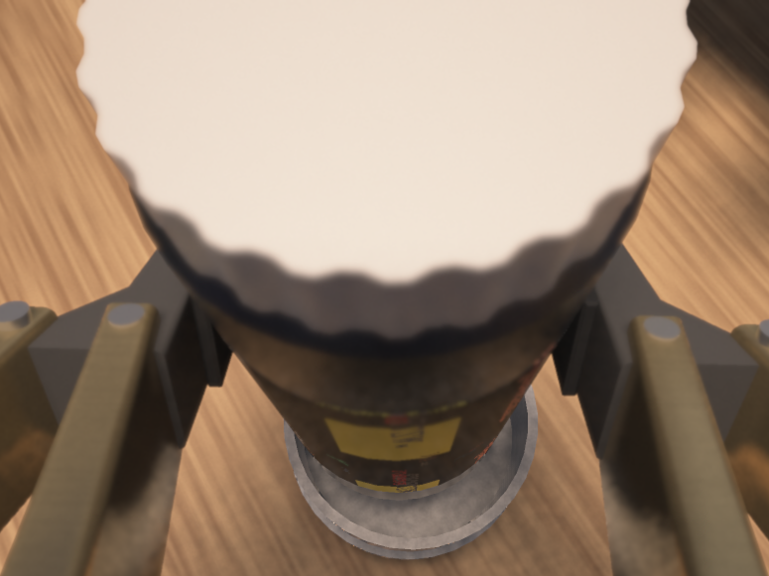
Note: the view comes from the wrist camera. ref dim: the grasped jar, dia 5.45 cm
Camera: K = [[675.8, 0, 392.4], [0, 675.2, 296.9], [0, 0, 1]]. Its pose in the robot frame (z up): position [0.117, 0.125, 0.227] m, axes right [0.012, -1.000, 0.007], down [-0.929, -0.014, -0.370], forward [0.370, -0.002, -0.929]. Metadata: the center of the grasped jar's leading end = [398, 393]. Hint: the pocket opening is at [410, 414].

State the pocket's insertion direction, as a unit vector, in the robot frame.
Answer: [0.00, 0.00, -1.00]
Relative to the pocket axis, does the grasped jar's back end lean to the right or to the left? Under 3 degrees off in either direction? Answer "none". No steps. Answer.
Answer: none
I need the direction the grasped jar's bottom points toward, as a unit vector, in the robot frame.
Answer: [-0.02, -0.02, -1.00]
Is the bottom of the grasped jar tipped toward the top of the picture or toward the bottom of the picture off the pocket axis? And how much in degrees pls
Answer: 0.9 degrees down
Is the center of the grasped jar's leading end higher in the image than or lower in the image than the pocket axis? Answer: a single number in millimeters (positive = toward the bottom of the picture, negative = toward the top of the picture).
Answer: -4.1
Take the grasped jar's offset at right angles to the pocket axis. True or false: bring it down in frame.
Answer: True
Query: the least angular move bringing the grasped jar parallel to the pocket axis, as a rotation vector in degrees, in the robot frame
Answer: [1, -1, 0]
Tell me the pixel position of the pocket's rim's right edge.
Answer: [527, 414]
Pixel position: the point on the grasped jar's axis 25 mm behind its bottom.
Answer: [397, 365]
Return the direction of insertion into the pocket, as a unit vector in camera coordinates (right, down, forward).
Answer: [-0.01, 0.37, 0.93]
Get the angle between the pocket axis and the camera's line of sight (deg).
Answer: 12.1
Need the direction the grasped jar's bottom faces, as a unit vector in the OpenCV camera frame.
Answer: [0.02, 0.39, 0.92]
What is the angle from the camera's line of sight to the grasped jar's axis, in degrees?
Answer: 14.6
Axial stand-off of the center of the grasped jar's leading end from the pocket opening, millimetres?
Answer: Unclear from nearly end-on: roughly 0 to 12 mm. A side view would settle it.
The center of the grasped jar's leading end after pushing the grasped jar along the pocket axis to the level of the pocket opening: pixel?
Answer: [398, 398]
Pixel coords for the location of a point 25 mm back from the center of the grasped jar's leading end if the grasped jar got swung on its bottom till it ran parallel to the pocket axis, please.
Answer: [399, 367]
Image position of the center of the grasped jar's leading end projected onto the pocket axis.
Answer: [411, 408]
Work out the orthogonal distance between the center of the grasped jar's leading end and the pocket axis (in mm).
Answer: 5.4
